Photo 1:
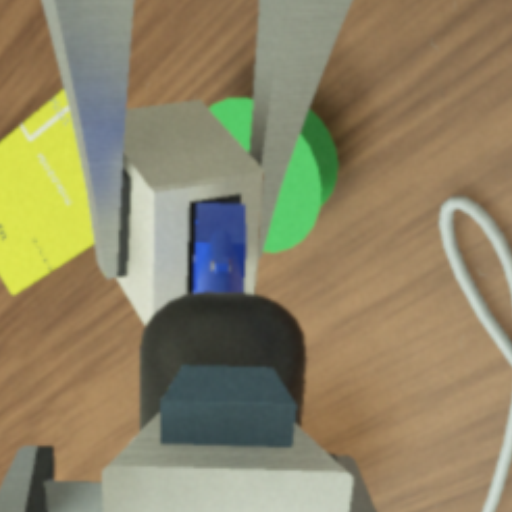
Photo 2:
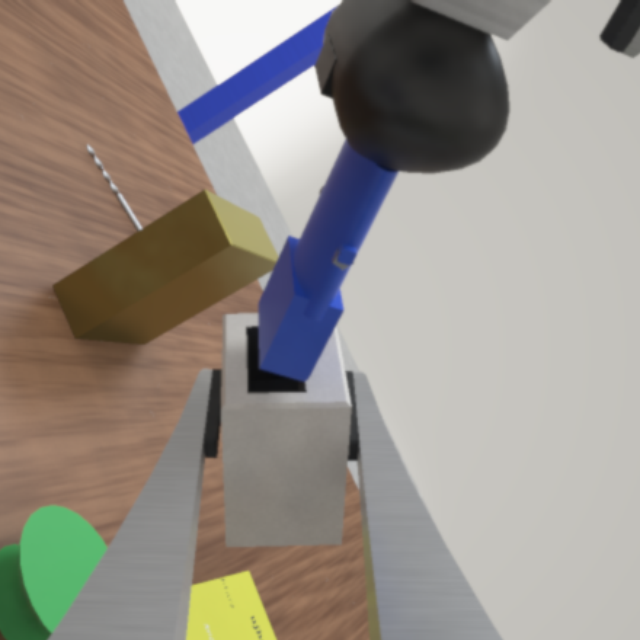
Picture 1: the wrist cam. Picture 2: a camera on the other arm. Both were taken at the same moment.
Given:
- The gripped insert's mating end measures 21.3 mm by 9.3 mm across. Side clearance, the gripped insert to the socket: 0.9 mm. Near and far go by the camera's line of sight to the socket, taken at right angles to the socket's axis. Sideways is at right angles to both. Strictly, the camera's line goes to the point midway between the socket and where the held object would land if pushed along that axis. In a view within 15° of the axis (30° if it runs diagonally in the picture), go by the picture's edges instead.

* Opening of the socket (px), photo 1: [213, 248]
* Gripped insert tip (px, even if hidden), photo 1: [218, 250]
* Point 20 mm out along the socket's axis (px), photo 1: [251, 299]
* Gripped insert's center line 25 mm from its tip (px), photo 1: [219, 316]
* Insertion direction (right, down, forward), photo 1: [-0.33, -0.59, 0.74]
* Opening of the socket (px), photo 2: [274, 357]
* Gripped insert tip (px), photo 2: [280, 343]
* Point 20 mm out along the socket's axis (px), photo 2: [275, 268]
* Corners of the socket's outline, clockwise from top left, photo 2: [245, 326], [299, 325], [306, 392], [247, 393]
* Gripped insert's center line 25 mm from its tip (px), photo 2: [332, 234]
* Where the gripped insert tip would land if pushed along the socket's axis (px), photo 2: [280, 365]
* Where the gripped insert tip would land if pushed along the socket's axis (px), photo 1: [209, 237]
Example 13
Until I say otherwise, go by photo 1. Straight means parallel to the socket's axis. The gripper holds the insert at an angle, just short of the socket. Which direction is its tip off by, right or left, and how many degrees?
Right, 17 degrees
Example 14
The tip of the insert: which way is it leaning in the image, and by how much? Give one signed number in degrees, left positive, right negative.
-17°
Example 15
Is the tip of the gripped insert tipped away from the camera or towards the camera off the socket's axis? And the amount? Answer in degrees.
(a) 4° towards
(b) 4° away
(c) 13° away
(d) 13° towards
c
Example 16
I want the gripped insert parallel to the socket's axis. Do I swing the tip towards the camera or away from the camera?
Towards
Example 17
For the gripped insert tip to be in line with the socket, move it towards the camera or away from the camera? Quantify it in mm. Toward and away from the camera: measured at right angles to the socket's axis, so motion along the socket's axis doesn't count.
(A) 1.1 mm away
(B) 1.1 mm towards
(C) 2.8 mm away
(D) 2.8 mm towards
C
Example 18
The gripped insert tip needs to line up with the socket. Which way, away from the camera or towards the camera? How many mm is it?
2.8 mm away
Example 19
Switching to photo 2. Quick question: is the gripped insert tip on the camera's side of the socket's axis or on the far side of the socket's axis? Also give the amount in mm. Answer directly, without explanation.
2.6 mm to the camera's side
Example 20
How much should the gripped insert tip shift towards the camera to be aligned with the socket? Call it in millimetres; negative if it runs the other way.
-2.6
